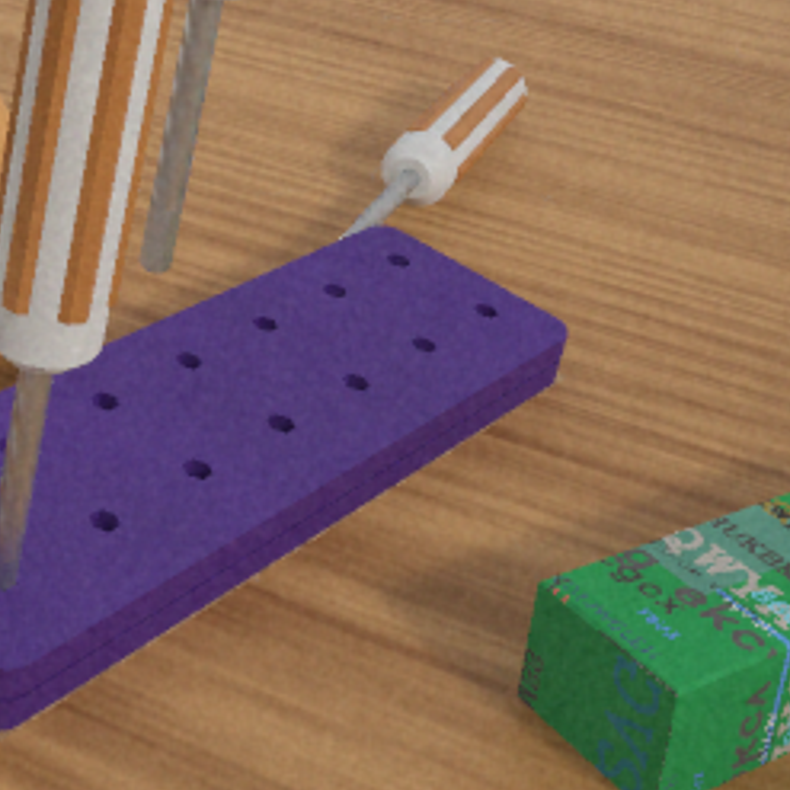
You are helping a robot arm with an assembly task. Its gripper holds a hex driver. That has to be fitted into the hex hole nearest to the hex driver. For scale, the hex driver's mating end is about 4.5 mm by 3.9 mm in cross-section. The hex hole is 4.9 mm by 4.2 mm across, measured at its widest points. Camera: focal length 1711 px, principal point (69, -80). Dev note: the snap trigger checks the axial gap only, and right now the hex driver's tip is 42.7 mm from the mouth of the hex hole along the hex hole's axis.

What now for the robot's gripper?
It's lined up and straight, so slide it straight in.

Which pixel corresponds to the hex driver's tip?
(154, 266)

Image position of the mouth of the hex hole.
(104, 520)

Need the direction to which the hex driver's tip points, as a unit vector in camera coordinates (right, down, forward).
[-0.15, 0.93, 0.33]

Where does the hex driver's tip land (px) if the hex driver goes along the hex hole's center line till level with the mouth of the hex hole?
(104, 520)

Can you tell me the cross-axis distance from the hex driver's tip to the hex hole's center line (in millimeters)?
0.1 mm
